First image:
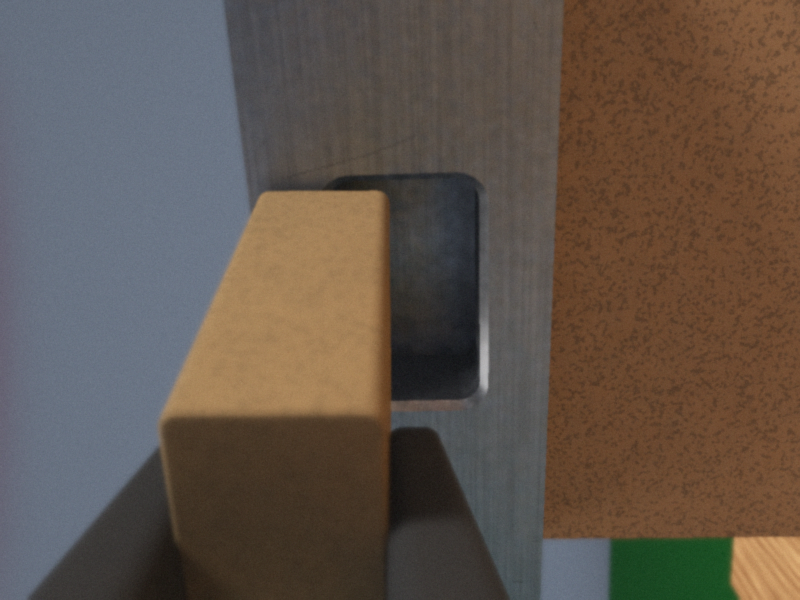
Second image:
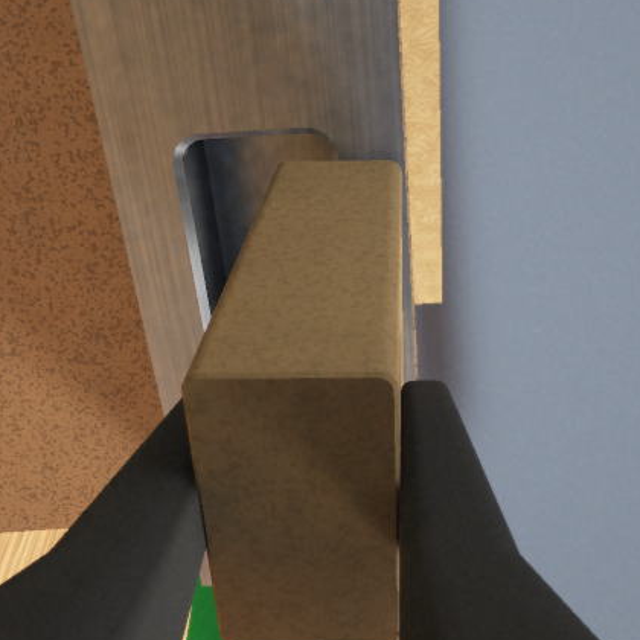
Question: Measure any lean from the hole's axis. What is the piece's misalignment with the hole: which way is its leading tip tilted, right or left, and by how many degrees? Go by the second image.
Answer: Right, 2.5 degrees
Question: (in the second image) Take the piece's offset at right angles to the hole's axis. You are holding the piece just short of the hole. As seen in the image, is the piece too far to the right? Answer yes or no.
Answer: Yes
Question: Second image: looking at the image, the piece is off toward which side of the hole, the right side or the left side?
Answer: the right side
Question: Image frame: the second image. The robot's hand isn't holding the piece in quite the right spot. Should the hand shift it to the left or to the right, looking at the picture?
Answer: It should shift it to the left.
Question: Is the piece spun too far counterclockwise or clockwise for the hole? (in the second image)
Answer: Clockwise
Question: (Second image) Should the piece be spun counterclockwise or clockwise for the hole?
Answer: Counterclockwise
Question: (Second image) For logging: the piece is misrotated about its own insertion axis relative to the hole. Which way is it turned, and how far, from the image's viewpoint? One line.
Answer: clockwise 2.3 degrees
